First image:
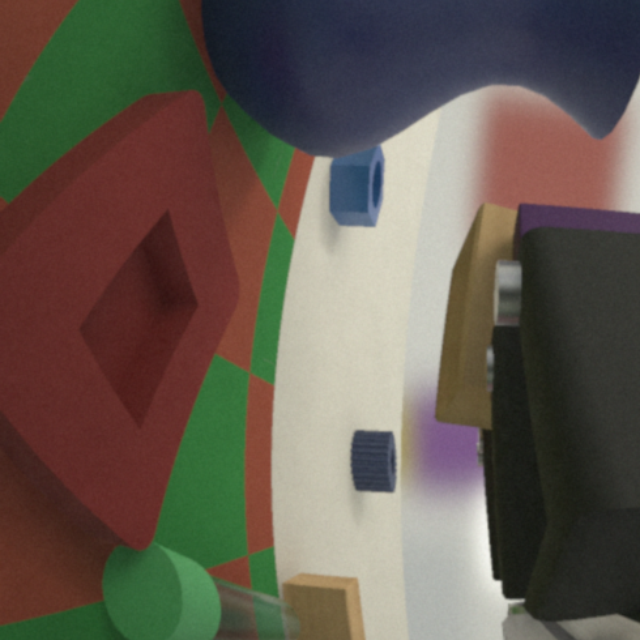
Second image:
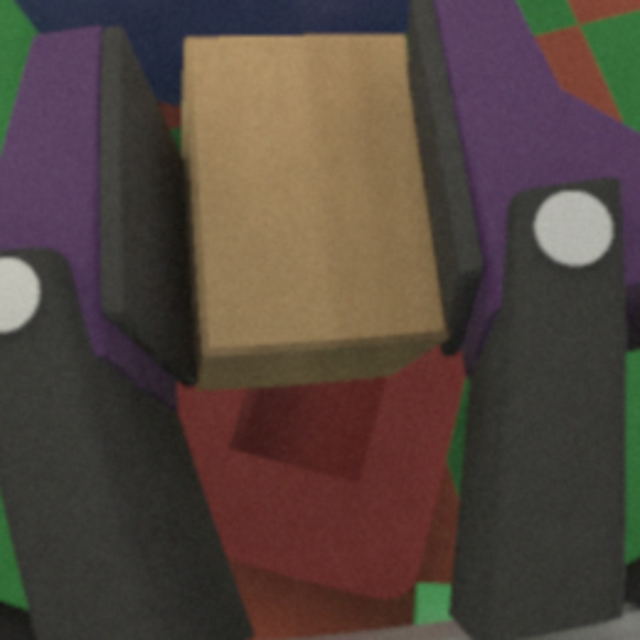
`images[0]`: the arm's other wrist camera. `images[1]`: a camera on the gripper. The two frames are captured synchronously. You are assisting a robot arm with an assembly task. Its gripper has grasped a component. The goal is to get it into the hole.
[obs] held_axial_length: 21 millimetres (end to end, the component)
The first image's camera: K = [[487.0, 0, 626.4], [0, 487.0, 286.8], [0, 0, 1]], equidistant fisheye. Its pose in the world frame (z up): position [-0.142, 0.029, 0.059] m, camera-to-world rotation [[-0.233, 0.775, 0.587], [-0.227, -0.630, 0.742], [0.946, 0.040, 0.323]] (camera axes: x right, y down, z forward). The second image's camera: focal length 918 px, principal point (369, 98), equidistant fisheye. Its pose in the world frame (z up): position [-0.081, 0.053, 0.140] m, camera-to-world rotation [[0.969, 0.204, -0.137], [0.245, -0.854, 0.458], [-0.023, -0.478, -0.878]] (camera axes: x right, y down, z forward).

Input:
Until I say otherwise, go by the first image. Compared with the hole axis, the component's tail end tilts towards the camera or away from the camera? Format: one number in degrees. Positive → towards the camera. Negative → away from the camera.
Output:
-9.3
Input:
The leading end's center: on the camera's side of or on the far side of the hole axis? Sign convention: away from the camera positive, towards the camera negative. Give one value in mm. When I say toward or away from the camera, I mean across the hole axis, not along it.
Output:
1.7
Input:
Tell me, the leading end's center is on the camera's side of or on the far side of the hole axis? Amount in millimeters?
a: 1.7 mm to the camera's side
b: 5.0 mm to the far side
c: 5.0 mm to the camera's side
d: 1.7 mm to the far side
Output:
d
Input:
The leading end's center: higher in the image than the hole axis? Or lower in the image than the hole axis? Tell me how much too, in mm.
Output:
2.3 mm higher
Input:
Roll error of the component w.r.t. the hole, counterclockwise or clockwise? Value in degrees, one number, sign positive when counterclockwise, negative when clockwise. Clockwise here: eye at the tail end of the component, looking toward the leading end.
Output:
21.4
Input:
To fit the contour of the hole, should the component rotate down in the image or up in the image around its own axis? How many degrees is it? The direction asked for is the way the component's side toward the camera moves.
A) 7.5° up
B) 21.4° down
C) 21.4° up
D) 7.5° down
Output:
C
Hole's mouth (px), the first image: (147, 315)
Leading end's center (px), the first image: (453, 314)
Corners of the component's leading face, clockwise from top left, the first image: (479, 206), (458, 380), (434, 417), (452, 269)
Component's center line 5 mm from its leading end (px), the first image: (489, 321)
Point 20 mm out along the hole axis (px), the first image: (259, 323)
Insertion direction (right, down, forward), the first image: [-0.95, -0.04, -0.32]
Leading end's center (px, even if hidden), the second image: (281, 255)
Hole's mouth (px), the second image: (317, 379)
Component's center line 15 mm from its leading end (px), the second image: (302, 205)
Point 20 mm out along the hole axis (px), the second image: (304, 348)
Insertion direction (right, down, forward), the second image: [0.02, 0.48, 0.88]
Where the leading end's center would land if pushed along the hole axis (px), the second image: (318, 360)
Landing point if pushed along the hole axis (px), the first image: (154, 299)
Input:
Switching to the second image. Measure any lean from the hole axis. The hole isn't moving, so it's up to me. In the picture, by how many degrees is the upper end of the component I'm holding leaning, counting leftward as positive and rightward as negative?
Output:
-12.8°
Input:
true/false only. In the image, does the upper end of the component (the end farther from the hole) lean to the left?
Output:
false
